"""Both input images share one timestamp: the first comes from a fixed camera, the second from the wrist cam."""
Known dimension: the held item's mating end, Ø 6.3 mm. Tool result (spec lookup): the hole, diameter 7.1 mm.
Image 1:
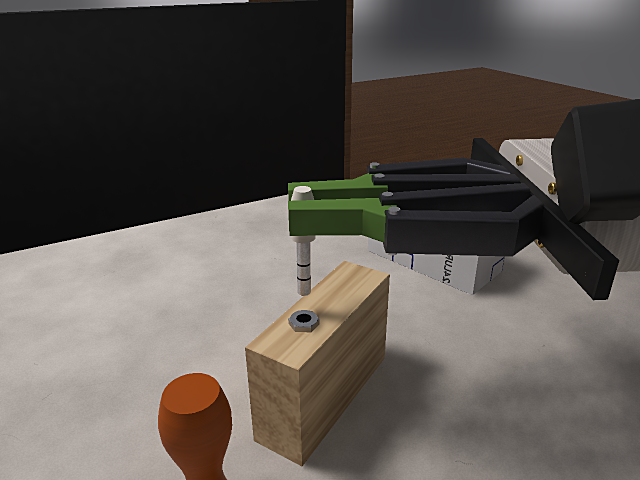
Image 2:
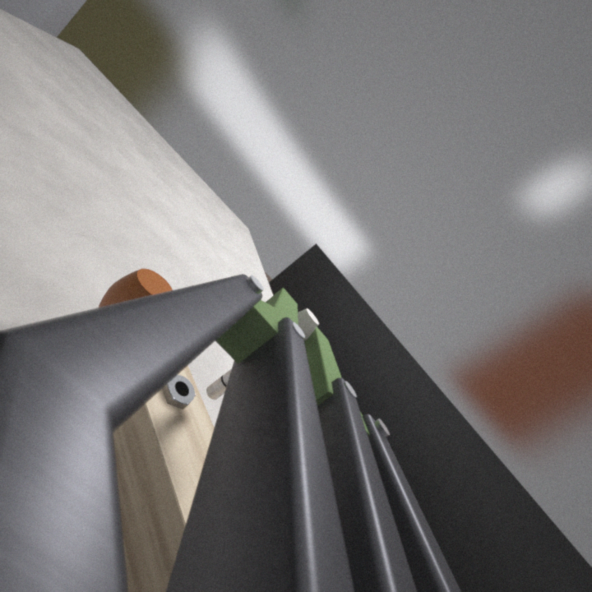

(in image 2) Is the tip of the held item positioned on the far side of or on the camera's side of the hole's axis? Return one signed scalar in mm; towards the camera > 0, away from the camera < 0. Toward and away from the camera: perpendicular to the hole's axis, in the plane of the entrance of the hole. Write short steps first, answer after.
Image 2: tip at (210, 394), hole at (182, 388)
Image 1: tip at (304, 293), hole at (303, 318)
Let g be the gap along the axis, d the offset away from image 2's camera, and s the offset downward in image 2
s ≈ 8.9 mm
In image 2 it looks 6.9 mm out along the axis: 0.79 g + 0.62 d - 0.03 s = 6.9
In image 1 it looks 0.5 mm across the axis (right is positive): -0.97 d + 0.25 s = 0.5
Solving: g = 7.7 mm, d = 1.8 mm
Answer: -1.8
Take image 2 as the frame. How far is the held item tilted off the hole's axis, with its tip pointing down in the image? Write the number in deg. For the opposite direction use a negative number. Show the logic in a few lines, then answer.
Tip at (210, 394)
50 mm back along its center line: (306, 321)
If it were straight, that would be at (305, 321)
The difference has a component of 0.4 px down in the image
At about 2.65 px/mm, that's 0.4 / 2.65 = 0.2 mm
Its back end leans asin(0.2 / 50) = 0° that way
Answer: 0
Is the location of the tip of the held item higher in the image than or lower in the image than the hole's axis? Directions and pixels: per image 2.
Lower
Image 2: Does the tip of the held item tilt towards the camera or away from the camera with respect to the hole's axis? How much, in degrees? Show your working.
If it were straight, the held item would be seen about 55° from end-on
It's seen about 55° from end-on
Its back end leans 55 - 55 = 0°
Answer: 0°
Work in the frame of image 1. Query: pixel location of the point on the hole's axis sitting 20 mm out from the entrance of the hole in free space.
(302, 281)
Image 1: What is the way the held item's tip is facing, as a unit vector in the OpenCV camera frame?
[0.00, 0.88, 0.47]
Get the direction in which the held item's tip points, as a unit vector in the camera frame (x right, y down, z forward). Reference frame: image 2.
[-0.77, 0.61, 0.17]
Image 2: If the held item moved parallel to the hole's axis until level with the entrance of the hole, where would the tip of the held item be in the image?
(197, 404)
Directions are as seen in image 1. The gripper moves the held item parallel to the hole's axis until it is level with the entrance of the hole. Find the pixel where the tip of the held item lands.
(304, 306)
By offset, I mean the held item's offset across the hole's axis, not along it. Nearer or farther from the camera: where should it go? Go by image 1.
nearer
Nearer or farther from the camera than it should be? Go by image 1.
farther
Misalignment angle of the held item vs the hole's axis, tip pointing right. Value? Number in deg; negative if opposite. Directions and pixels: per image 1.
-1
